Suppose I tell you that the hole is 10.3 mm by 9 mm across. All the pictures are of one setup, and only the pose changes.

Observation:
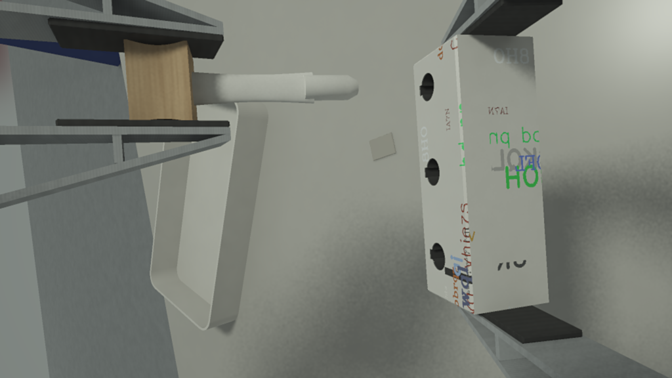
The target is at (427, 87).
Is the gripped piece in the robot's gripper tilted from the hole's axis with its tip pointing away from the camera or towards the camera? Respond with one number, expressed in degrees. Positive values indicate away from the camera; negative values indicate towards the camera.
0.0
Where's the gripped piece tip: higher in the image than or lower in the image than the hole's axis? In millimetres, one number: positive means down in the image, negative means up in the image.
0.0

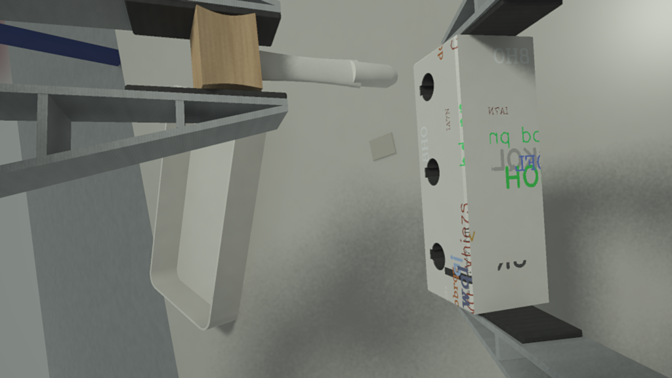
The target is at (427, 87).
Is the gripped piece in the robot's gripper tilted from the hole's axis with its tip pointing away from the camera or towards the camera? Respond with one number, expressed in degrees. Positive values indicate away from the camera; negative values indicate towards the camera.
11.2
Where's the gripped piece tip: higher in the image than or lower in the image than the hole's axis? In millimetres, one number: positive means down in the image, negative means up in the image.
-3.3

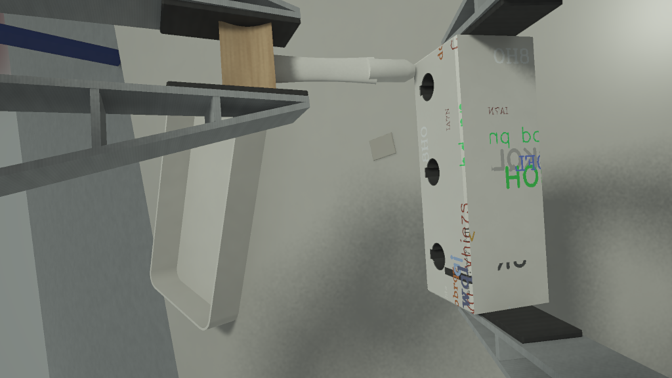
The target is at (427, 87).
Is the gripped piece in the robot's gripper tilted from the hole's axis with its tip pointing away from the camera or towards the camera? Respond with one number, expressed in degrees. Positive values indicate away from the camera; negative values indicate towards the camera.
0.2
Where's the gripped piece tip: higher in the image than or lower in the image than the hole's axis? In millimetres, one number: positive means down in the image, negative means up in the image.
-5.4

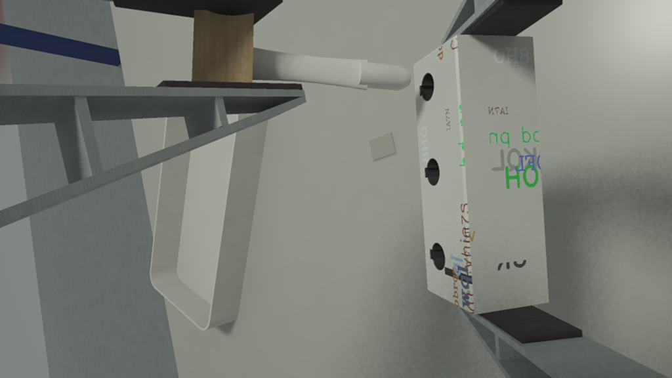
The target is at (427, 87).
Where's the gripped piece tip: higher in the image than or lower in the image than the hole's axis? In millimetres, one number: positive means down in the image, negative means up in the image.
-2.6

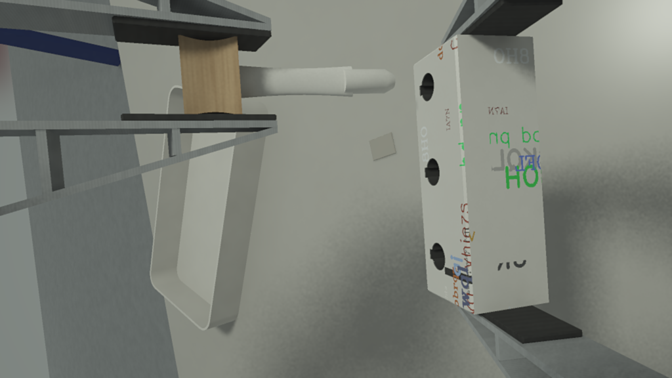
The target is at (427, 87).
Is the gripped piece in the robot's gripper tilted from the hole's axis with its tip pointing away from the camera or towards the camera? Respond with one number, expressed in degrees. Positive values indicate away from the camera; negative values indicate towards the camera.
0.0
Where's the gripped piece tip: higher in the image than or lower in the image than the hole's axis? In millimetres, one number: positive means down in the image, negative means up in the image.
-1.9

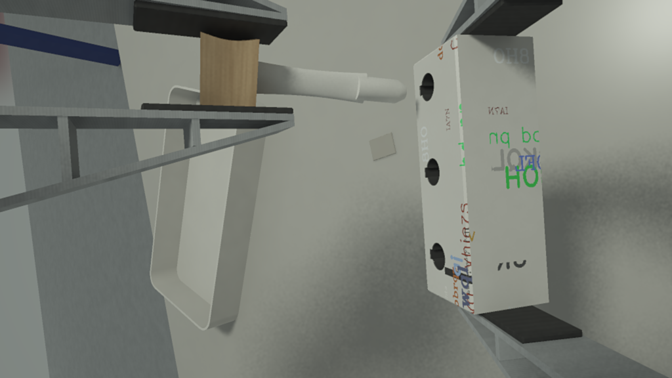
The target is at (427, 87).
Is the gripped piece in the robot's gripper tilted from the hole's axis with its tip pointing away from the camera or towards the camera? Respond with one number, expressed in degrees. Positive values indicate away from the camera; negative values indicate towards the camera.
0.8
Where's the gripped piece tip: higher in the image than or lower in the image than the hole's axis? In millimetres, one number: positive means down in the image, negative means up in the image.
1.8

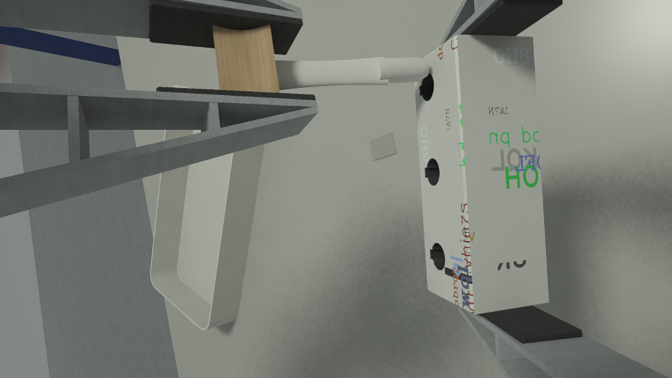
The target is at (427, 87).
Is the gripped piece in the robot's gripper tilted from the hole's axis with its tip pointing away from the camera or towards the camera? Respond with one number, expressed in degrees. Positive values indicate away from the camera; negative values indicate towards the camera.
0.9
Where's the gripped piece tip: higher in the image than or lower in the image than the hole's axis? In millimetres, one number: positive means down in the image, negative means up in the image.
-5.8
